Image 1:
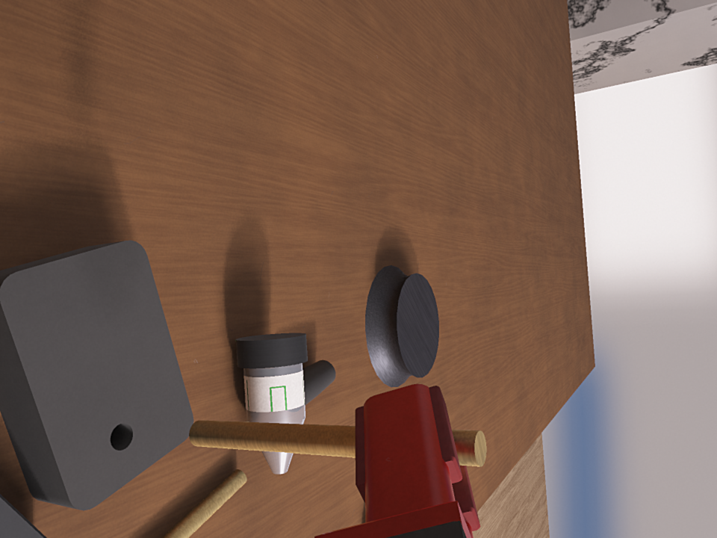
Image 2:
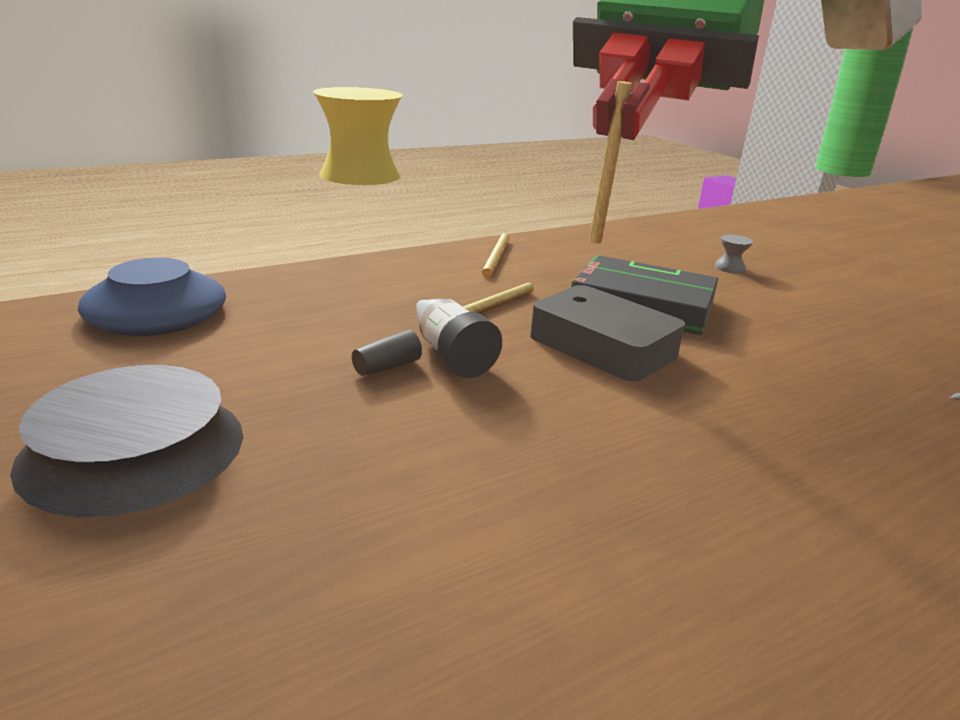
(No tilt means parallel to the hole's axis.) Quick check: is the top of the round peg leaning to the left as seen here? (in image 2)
No.

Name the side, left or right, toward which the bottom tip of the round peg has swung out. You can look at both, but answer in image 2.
left

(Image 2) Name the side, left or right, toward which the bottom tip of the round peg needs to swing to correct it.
right

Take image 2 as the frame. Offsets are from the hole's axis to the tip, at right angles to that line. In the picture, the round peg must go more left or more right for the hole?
More left

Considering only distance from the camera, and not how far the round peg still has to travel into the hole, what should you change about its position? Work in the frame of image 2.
Move it farther from the camera

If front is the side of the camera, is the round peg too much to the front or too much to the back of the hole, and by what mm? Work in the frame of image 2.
Too much to the front, 1.7 mm.
